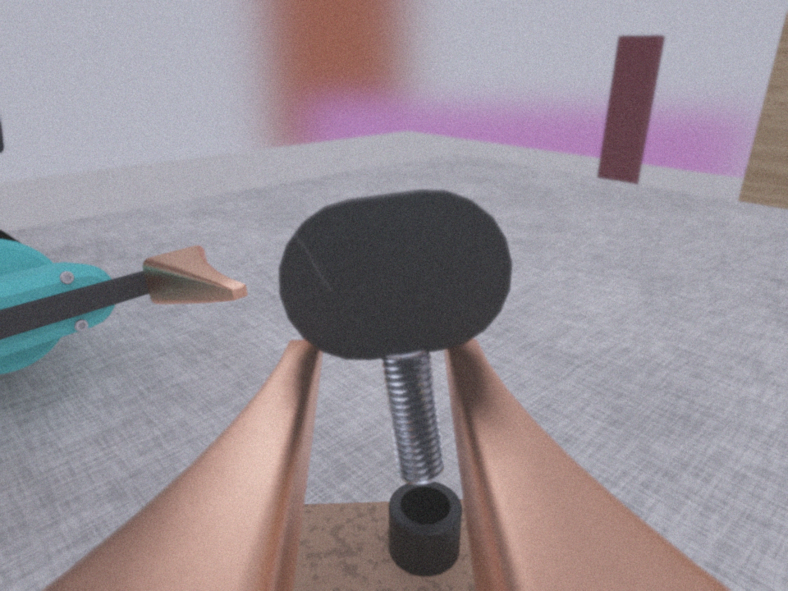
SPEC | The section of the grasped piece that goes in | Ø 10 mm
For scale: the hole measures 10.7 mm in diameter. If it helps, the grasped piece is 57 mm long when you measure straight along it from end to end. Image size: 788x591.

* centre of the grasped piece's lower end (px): (421, 472)
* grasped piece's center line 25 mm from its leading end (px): (406, 360)
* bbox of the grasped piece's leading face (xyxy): [398, 459, 444, 485]
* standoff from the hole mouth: 7.6 mm
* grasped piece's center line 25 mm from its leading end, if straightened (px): (424, 368)
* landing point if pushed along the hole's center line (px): (420, 500)
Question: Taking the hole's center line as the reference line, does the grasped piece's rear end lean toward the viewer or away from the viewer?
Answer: away
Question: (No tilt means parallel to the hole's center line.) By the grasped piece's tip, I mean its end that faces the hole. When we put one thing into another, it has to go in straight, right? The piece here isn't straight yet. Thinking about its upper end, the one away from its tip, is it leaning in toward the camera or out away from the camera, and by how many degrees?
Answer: Out away from the camera, 8 degrees.
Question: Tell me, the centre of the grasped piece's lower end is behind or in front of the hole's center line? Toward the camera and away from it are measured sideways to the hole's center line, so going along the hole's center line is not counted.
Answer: behind
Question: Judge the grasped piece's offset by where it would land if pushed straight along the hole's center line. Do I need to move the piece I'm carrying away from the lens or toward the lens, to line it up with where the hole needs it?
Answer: I need to move it toward the lens.
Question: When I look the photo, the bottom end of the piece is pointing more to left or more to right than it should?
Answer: right
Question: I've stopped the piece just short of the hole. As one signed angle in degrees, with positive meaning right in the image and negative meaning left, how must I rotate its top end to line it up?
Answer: 8°
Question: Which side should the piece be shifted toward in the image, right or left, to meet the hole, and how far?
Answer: Right, 1.1 mm
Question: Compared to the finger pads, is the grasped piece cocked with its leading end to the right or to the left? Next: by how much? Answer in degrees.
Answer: right, 7°
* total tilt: 11°
